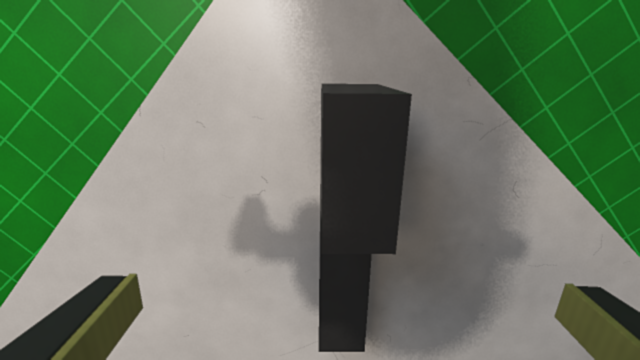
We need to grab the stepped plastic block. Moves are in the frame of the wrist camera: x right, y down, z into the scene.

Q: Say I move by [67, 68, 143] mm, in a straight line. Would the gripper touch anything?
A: Yes
